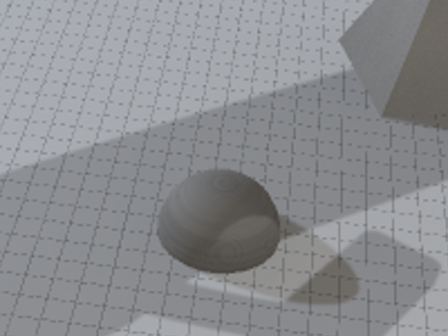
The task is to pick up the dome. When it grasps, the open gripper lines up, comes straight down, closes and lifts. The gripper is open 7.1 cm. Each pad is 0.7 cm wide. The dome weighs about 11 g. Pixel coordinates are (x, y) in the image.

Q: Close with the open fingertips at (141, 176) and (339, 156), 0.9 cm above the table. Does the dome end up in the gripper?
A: No.
